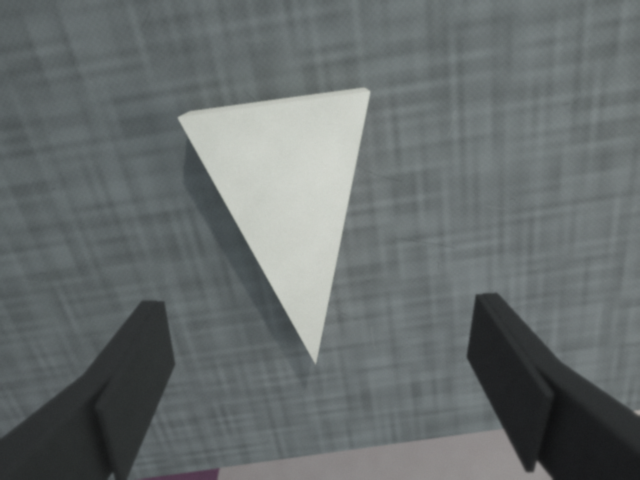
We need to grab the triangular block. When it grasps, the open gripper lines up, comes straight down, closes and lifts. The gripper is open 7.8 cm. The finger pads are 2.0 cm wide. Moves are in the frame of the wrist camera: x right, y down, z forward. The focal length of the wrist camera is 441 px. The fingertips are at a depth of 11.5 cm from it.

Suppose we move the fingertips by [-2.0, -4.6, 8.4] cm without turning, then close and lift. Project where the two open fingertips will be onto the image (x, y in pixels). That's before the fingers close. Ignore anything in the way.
[190, 191] and [363, 188]

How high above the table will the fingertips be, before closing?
0.8 cm

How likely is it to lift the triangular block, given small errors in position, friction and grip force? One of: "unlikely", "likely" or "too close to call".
likely

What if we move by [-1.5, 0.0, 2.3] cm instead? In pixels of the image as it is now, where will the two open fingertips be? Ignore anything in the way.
[145, 317] and [396, 312]

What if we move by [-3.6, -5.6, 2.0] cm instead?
[74, 135] and [331, 131]
